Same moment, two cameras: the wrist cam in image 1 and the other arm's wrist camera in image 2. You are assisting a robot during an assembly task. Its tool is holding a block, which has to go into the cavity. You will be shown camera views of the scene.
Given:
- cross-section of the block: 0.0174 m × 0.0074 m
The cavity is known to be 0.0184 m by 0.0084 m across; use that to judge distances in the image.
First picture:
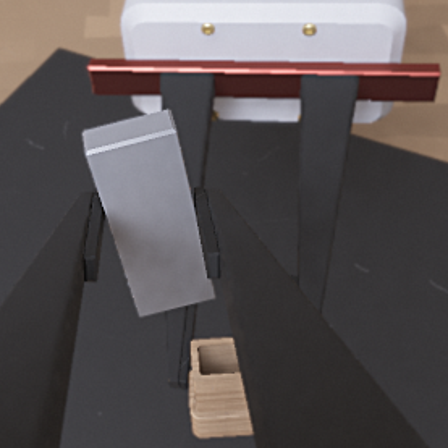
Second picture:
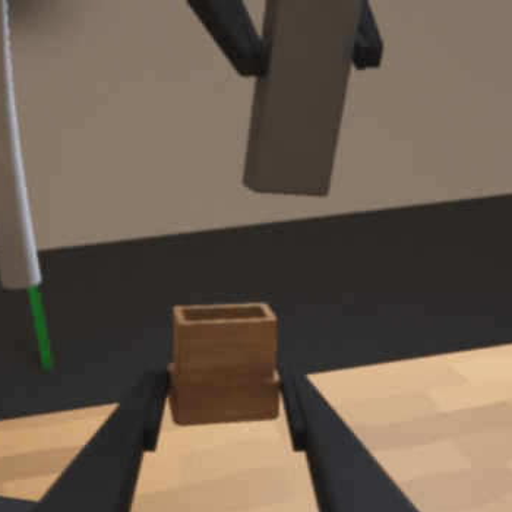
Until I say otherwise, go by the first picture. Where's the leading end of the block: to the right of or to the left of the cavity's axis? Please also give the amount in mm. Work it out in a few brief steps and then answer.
Tip at [175, 296], cavity at [236, 357]
Gap along the axis ≈ 26.7 mm
Pushed straight in, it lands at [183, 364]
Its miss has a component of 52.7 px left
Scale that way ≈ 4.1 px/mm
Offset = 52.7 / 4.1 = 12.9 mm
Answer: Left, 12.9 mm
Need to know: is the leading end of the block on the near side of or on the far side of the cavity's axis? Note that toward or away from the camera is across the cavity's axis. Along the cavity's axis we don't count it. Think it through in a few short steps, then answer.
The first picture: tip at [175, 296], cavity at [236, 357]
The second picture: tip at [284, 191], cavity at [224, 313]
Let g be the gap along the axis, d the offset away from the first picture's camera, and s the offset to the right in the first picture
s ≈ -12.9 mm
In the first picture it looks 13.4 mm out along the axis: 0.55 g + 0.83 d + 0.05 s = 13.4
In the second picture it looks 26.3 mm out along the axis: 0.94 g - 0.32 d - 0.05 s = 26.3
Solving: g = 27.0 mm, d = -0.9 mm
Answer: Near side
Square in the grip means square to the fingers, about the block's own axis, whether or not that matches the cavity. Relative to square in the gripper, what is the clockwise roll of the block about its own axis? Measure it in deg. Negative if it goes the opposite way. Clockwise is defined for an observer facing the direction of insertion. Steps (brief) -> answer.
Across its tip, its midline runs from [139, 305] to [210, 287]
Square in the fingers, that would run from [139, 301] to [211, 291]
So it's rolled about 8° counterclockwise
Answer: -8
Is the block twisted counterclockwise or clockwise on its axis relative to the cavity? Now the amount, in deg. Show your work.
Across its tip, its midline runs from [139, 305] to [210, 287]
Matched to the cavity, that would run from [139, 301] to [211, 291]
So it's rolled about 8° counterclockwise
Answer: Counterclockwise, 8°
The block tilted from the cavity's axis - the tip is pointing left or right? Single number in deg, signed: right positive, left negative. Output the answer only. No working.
6
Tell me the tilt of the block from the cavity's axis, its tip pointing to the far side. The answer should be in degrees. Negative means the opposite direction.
-2
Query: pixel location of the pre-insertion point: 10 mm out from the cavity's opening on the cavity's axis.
[234, 333]
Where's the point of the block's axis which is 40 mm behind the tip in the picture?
[137, 164]
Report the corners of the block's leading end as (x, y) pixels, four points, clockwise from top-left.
[137, 294], [207, 277], [213, 298], [141, 316]
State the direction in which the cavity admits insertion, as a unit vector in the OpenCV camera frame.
[0.12, 0.75, 0.65]
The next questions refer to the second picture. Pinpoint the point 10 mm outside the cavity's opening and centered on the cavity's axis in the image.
[224, 270]
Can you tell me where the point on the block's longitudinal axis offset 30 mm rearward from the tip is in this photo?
[307, 40]
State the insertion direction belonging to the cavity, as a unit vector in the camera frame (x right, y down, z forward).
[-0.01, 0.93, 0.37]
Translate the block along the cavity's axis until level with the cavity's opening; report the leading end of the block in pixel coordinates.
[279, 309]
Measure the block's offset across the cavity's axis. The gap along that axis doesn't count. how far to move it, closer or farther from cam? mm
closer, 3.5 mm
